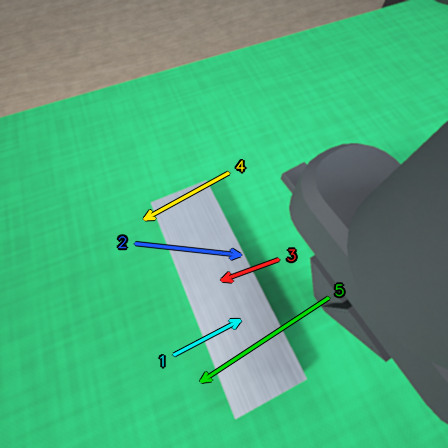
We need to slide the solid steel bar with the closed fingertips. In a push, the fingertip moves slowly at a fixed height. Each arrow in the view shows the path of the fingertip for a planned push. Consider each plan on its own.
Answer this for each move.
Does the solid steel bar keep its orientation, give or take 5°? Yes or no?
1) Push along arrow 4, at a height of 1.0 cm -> No
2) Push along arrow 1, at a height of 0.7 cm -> No
